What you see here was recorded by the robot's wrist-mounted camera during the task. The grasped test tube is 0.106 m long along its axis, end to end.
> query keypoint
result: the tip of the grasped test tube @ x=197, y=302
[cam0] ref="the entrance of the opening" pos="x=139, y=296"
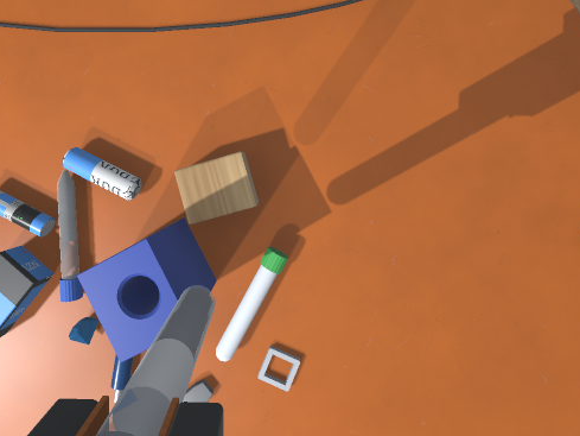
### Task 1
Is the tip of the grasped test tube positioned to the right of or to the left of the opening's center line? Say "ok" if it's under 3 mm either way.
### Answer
right
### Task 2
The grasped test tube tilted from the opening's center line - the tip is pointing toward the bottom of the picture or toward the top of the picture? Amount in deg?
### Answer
2 deg up
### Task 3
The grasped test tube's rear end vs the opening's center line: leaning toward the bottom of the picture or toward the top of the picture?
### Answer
down
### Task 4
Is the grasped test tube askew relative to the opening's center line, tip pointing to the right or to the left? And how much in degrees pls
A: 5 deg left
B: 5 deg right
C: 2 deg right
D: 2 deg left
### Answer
D
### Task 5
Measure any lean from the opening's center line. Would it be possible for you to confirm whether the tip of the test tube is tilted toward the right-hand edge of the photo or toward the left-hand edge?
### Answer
It is tilted toward the left-hand edge.
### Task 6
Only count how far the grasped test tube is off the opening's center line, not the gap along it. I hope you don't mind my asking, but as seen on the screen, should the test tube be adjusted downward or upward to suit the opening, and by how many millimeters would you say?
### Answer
Upward, 1.9 mm
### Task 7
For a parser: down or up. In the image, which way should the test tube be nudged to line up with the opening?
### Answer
up
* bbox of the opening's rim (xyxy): [120, 276, 158, 316]
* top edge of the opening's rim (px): x=139, y=276
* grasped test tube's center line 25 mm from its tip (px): x=186, y=326
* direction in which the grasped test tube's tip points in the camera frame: [0.03, -0.02, 1.00]
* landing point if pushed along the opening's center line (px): x=198, y=301
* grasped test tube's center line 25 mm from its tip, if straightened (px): x=184, y=324
